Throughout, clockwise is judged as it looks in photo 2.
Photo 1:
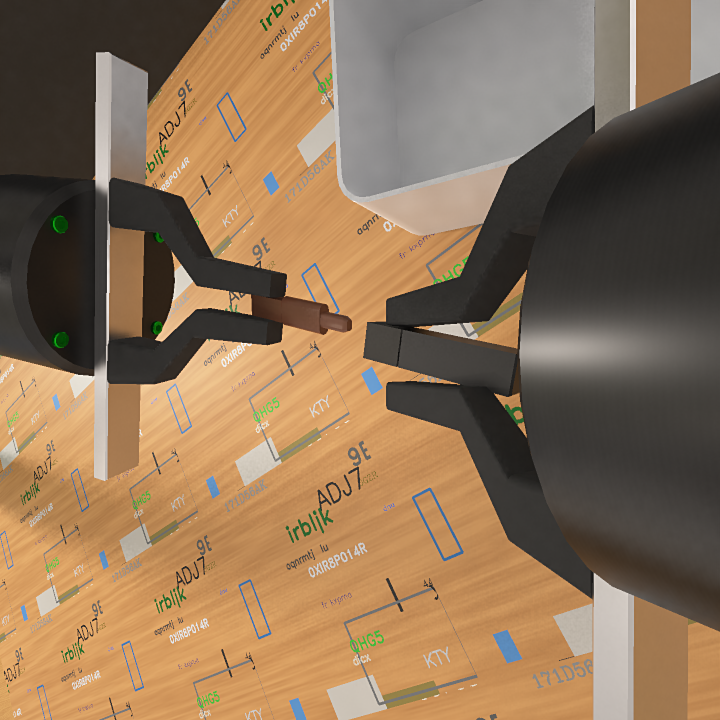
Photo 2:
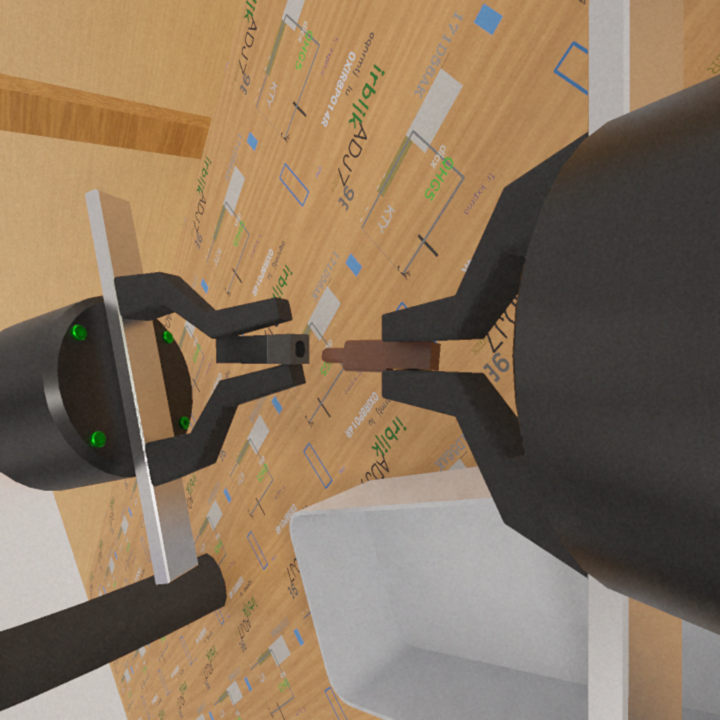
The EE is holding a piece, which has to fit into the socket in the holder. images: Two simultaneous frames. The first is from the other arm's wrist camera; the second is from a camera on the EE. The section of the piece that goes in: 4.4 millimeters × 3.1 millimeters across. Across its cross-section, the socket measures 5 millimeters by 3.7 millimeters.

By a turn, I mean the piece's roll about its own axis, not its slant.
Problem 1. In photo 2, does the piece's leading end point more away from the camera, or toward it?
Away

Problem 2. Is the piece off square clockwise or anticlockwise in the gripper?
Clockwise
